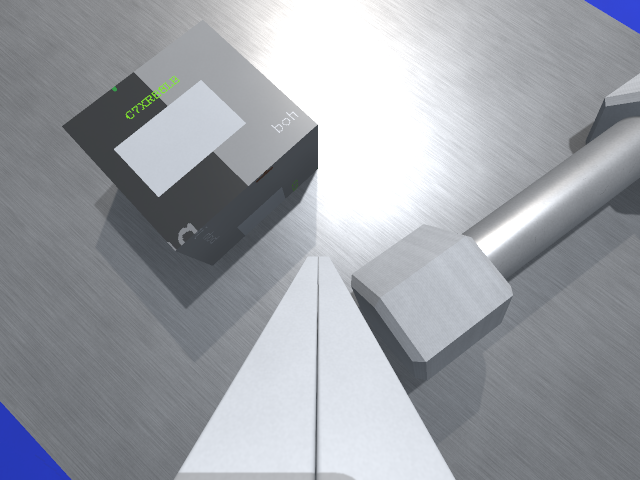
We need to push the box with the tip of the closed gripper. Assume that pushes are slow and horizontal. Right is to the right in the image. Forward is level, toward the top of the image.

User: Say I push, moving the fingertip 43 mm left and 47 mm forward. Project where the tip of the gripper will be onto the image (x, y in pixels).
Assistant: (215, 158)

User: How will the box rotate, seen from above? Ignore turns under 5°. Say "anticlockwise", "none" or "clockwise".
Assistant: none

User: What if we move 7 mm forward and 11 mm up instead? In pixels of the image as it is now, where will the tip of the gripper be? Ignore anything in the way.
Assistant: (318, 245)

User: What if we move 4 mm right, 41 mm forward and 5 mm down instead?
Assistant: (328, 175)
